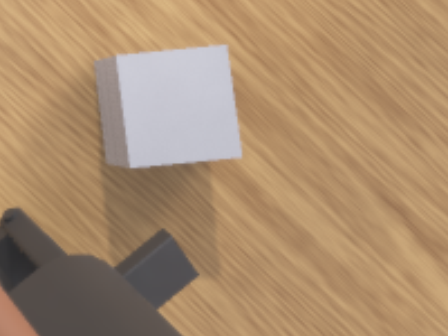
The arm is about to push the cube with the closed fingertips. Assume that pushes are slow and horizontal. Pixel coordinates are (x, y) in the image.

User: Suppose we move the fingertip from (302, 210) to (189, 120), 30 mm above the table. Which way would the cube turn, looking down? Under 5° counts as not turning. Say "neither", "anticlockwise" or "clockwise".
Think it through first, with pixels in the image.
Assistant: In the image, it goes mostly left.
The center of mass is at (164, 106). Projected to the push's height, it's at (172, 106).
The push's line passes through the center of mass.
Pushing left, through the center of mass, slides it with almost no turn.
Answer: neither
